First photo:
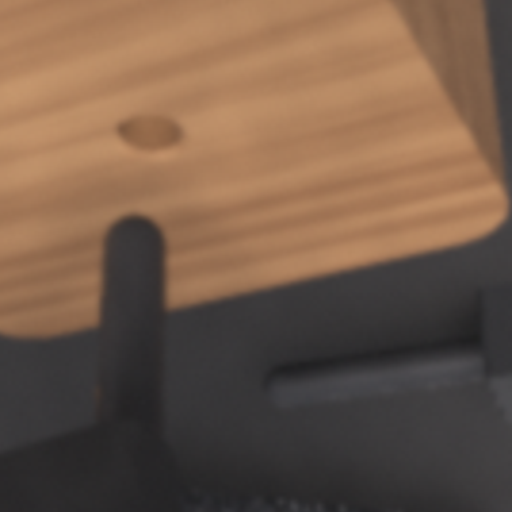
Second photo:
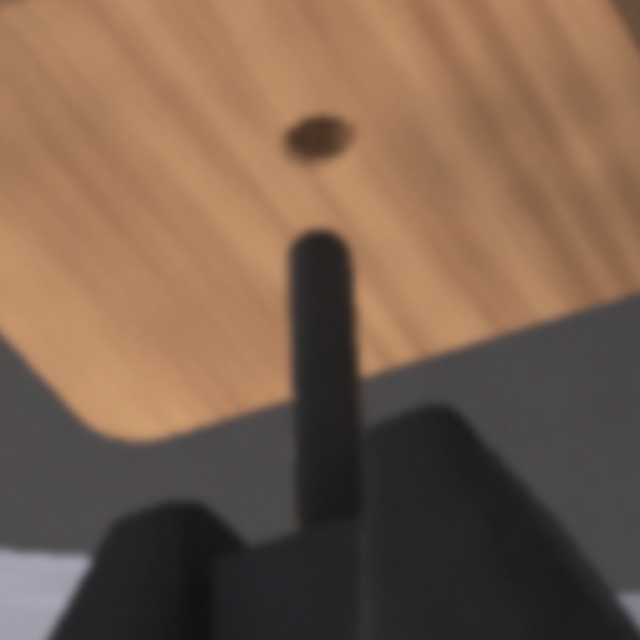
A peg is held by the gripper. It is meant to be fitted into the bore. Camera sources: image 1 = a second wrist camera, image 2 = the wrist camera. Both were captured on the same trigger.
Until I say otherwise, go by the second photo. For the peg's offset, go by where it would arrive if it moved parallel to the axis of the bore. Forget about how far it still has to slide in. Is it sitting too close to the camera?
No
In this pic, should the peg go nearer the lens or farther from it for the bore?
Nearer
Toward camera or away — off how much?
0.8 mm away from the camera.
